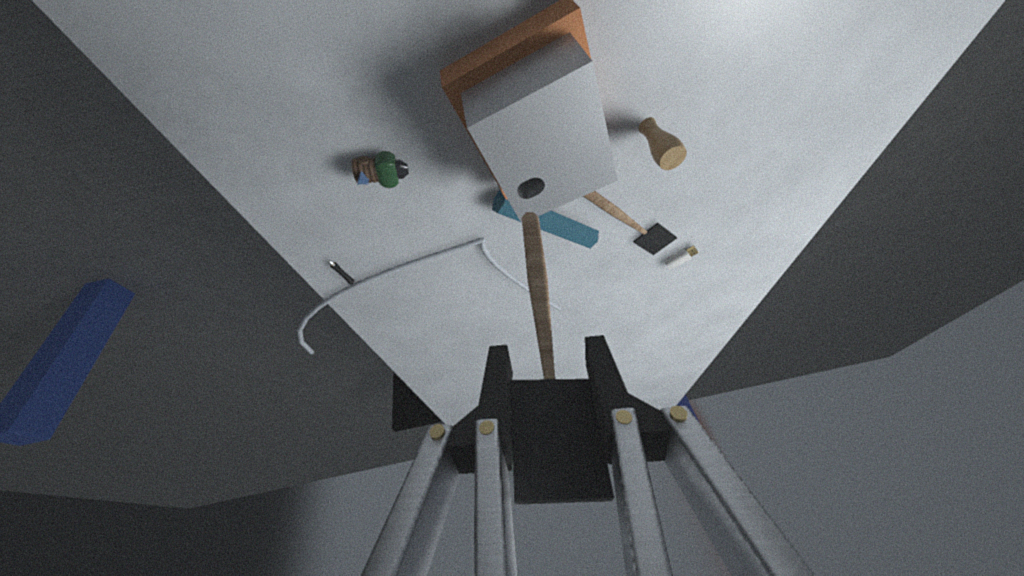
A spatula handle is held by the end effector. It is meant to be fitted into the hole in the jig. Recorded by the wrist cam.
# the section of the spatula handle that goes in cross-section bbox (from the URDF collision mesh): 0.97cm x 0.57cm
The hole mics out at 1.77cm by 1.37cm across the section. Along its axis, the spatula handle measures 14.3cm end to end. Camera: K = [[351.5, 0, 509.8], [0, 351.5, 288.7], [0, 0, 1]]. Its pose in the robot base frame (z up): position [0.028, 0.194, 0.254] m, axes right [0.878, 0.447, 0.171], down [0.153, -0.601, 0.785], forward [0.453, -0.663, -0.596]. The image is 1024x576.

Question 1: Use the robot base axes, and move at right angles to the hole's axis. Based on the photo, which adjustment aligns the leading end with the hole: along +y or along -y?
+y

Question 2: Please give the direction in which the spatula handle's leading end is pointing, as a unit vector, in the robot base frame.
[0.16, -0.01, -0.99]

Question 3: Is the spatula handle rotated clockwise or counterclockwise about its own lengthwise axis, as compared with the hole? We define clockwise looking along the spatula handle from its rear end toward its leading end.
Clockwise

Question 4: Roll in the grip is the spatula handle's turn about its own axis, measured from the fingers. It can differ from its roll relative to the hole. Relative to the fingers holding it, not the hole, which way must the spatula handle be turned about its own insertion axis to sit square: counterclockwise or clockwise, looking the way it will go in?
Counterclockwise

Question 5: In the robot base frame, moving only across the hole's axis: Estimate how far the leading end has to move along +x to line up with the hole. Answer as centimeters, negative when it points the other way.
0.51

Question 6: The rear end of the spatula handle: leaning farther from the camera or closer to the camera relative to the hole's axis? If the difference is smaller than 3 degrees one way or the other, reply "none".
Closer

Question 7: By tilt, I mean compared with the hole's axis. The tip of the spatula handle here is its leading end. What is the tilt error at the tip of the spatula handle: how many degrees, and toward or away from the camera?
6.7° away from the camera

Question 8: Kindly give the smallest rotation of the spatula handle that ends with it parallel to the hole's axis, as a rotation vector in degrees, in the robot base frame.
[1, 9, 0]

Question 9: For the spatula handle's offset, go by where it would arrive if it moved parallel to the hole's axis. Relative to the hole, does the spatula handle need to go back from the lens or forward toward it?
Back from the lens, 1.8 mm.

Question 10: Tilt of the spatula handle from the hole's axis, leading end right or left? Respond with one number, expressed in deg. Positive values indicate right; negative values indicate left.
6.1

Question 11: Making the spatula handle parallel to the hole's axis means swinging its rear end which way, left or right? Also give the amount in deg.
Right, 6.1 degrees
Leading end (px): x=529, y=214
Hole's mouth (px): x=530, y=188
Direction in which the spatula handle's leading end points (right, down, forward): [-0.04, -0.75, 0.67]
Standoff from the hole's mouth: 2.32 cm
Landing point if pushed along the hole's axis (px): x=521, y=189
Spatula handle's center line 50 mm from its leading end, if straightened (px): x=550, y=282
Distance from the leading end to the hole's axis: 0.56 cm
